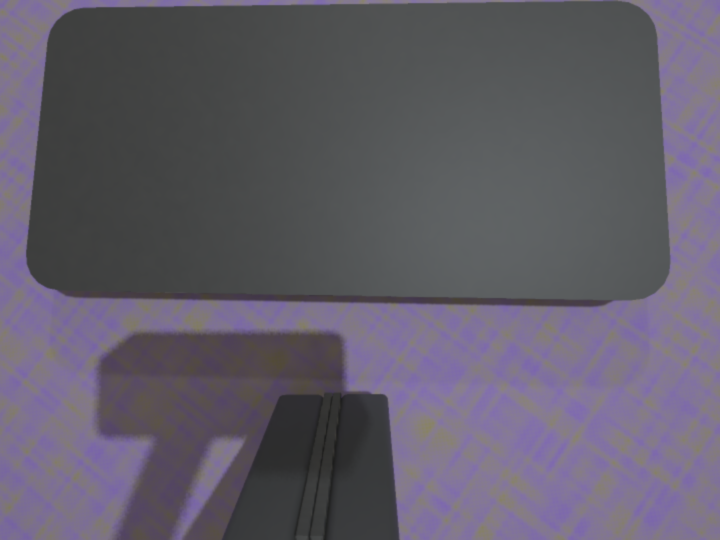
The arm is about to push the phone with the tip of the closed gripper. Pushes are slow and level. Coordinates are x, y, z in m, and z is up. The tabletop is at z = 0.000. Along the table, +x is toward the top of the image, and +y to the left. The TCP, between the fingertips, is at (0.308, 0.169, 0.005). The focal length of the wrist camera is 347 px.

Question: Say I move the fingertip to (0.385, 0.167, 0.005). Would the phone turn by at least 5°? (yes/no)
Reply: no

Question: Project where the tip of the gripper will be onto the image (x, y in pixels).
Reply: (342, 136)
